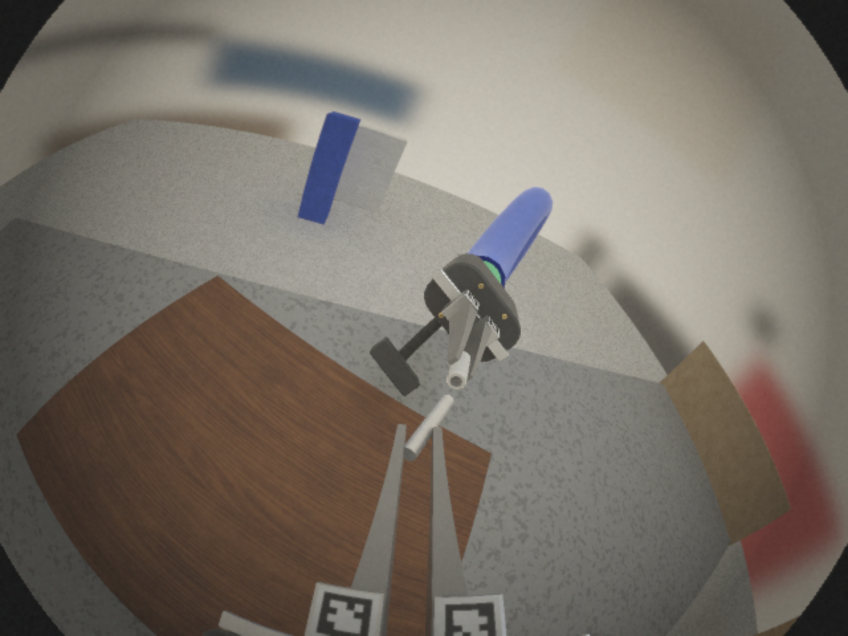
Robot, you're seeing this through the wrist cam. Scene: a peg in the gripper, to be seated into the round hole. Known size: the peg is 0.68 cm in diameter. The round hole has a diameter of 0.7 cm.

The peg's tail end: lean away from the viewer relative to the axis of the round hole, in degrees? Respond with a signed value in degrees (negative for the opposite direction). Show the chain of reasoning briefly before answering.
Tip at (447, 400)
30 mm back along its center line: (423, 433)
If it were straight, that would be at (436, 440)
The difference has a component of 2.3 px toward the viewer
At about 1.65 px/mm, that's 2.3 / 1.65 = 1.4 mm
Its tail end leans asin(1.4 / 30) = 3° that way, so its tip points away from the viewer
Answer: -3
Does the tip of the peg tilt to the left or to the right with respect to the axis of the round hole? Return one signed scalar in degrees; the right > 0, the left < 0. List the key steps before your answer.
Tip at (447, 400)
30 mm back along its center line: (423, 433)
If it were straight, that would be at (436, 440)
The difference has a component of 14.2 px to the left
At about 2.37 px/mm, that's 14.2 / 2.37 = 6.0 mm
Its tail end leans asin(6.0 / 30) = 12° that way, so its tip points to the right
Answer: 12
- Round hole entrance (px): (456, 381)
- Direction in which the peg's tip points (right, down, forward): [0.40, -0.24, 0.88]
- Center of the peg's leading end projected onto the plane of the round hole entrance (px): (452, 381)
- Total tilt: 12°
